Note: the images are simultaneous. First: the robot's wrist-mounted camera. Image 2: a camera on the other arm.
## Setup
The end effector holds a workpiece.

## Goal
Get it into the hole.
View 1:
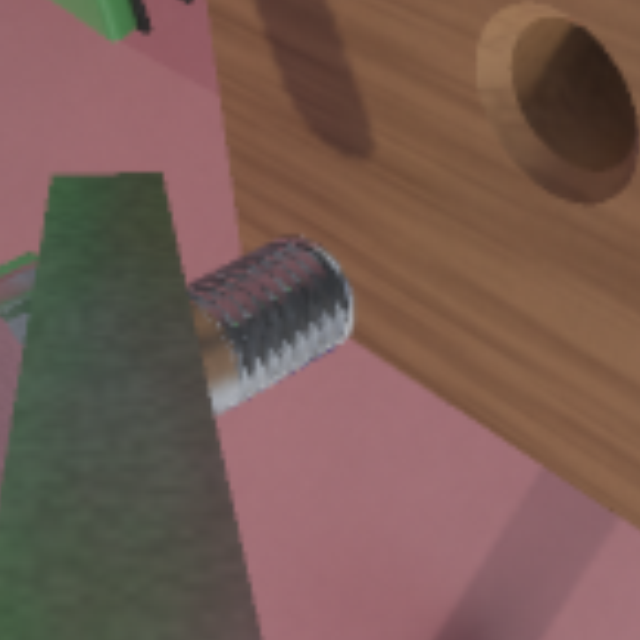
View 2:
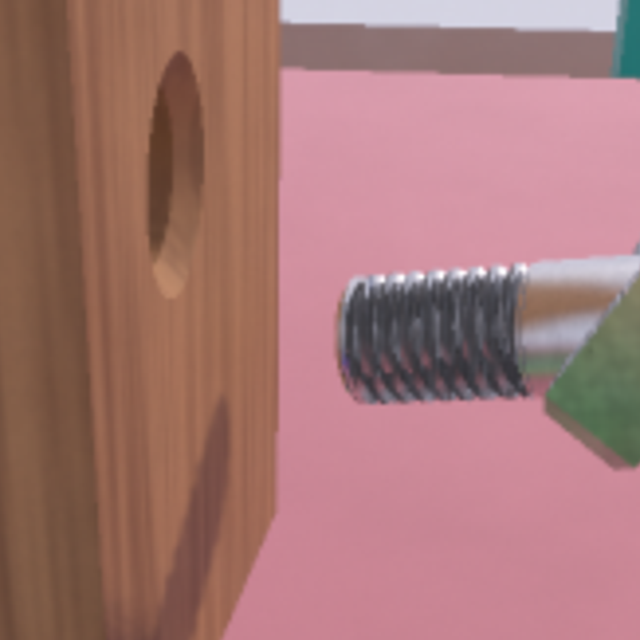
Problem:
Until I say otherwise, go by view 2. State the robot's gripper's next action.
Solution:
Swing the workpiece's back end 7° toward the bottom of the picture and 16° to the far side, pivoting on its tip. Shift the workpiece 11.9 mm toward the top of the picture and 29.5 mm to the near side. Then push it straight in.
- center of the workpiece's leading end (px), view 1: (308, 292)
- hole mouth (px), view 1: (554, 105)
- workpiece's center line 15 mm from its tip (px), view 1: (203, 349)
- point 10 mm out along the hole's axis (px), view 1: (460, 156)
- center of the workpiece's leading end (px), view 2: (358, 340)
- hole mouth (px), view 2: (177, 178)
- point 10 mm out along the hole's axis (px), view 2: (309, 185)
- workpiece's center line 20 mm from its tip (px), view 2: (571, 329)
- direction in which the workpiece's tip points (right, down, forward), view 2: [-0.89, -0.05, 0.45]
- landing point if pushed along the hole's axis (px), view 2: (245, 332)
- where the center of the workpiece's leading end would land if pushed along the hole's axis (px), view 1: (393, 244)
